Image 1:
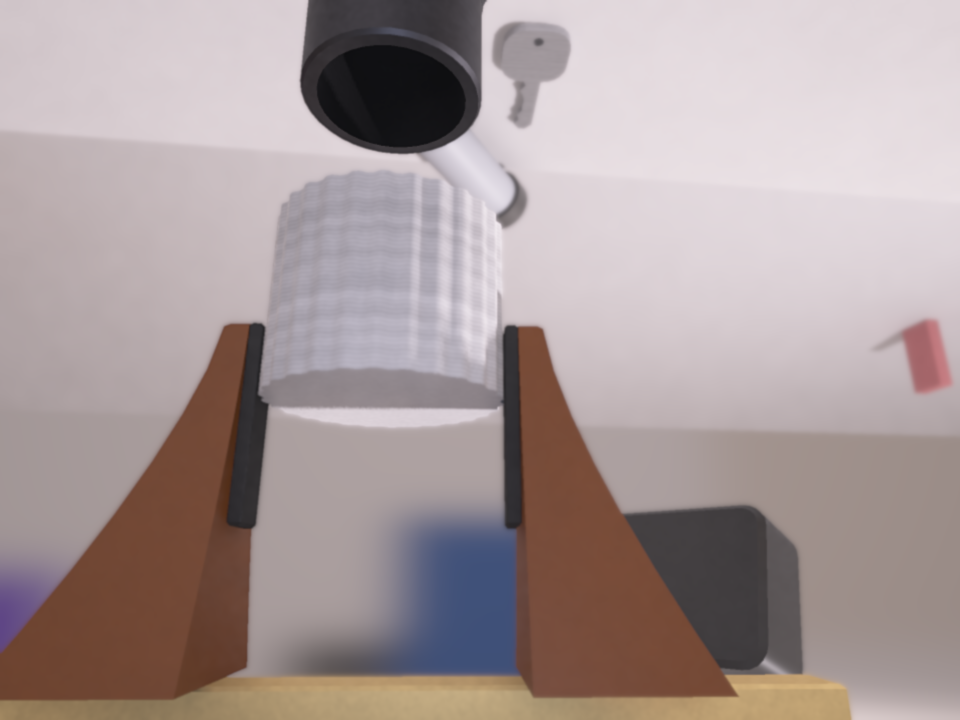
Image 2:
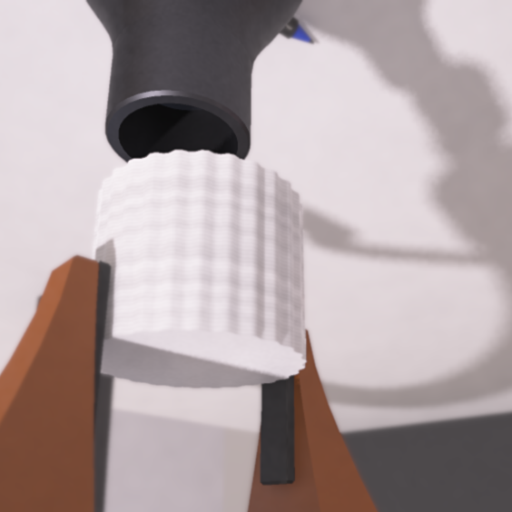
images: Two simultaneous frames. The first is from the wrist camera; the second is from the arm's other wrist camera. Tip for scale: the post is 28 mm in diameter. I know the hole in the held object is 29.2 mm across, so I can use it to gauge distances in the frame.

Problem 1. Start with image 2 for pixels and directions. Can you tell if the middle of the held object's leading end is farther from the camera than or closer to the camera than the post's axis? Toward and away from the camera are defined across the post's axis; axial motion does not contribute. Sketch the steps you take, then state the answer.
Image 2: leading end at x=202, y=210, post at x=179, y=143
Image 1: leading end at x=392, y=234, post at x=392, y=101
Let g be the gap along the axis, d the offset away from image 2's camera, and s the offset to the right in image 2
s ≈ 4.9 mm
In image 2 it looks 10.8 mm out along the axis: 0.81 g + 0.58 d - 0.01 s = 10.8
In image 1 it looks 19.6 mm out along the axis: 0.77 g - 0.47 d + 0.43 s = 19.6
Solving: g = 18.4 mm, d = -7.0 mm
Final answer: closer

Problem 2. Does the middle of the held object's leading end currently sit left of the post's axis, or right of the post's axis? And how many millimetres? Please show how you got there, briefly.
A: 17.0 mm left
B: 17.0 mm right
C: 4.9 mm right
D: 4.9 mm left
Leading end at x=202, y=210, post at x=179, y=143
Gap along the axis ≈ 18.4 mm
Pushed straight on, it lands at x=206, y=122
Its miss has a component of 26.3 px right
Scale that way ≈ 5.35 px/mm
Offset = 26.3 / 5.35 = 4.9 mm
Final answer: C
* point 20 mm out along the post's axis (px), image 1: x=386, y=214
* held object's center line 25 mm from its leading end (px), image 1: x=385, y=384
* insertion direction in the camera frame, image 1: [0.00, -0.95, 0.31]
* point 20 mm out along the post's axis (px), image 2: x=173, y=235
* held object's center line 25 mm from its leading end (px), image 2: x=197, y=347
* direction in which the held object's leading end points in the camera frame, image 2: [-0.01, -0.95, 0.32]
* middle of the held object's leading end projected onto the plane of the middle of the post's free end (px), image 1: x=396, y=136
